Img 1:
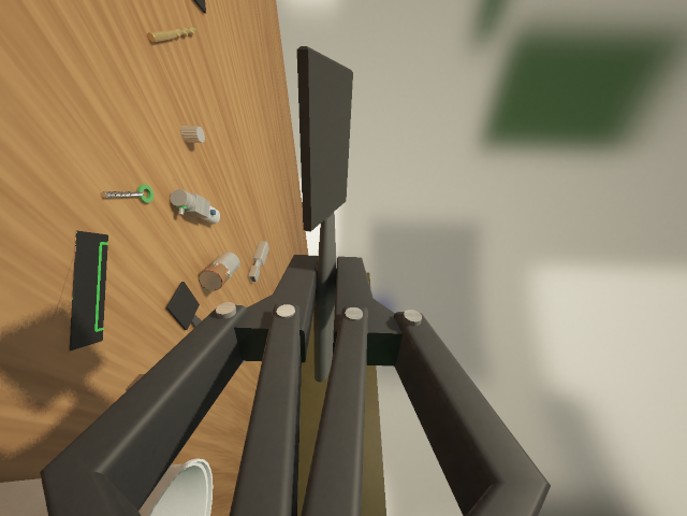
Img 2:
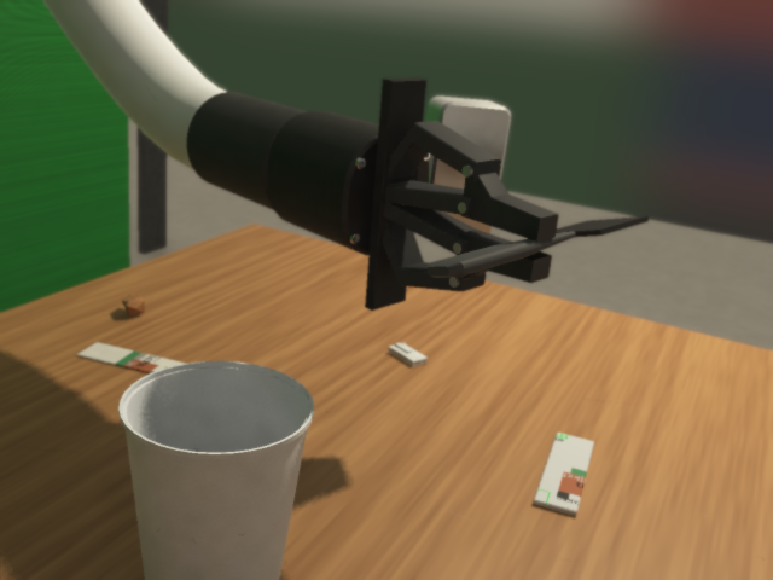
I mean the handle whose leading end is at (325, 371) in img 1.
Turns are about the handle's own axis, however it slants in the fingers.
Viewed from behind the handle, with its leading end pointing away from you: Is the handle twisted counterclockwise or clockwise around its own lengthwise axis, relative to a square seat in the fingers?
clockwise
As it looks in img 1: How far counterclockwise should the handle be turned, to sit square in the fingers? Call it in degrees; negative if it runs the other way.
+19
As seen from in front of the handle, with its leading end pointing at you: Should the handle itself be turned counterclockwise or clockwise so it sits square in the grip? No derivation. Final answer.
clockwise
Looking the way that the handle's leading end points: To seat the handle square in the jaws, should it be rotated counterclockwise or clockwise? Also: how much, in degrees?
counterclockwise, 19°
